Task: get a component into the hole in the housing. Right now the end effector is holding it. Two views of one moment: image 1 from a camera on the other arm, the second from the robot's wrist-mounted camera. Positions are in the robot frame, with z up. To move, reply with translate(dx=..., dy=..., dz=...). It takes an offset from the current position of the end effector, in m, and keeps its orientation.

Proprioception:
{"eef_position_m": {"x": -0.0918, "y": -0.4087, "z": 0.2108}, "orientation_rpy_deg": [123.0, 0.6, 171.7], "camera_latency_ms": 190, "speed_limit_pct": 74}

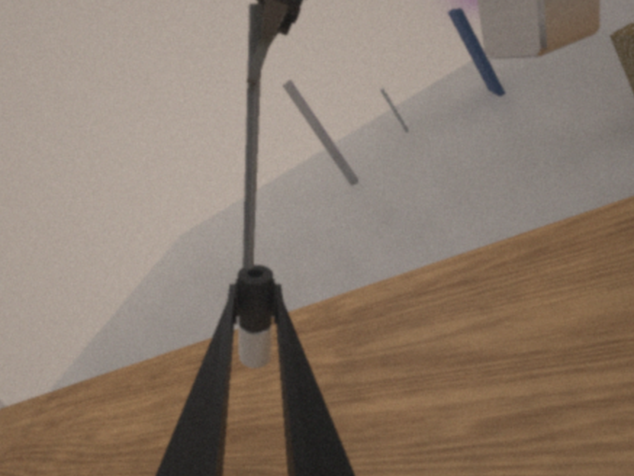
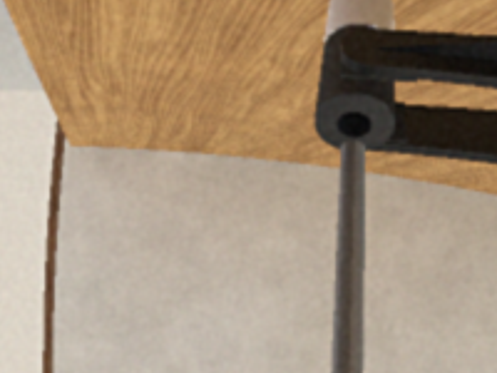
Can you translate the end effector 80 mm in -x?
translate(dx=-0.0800, dy=0.0000, dz=0.0000)
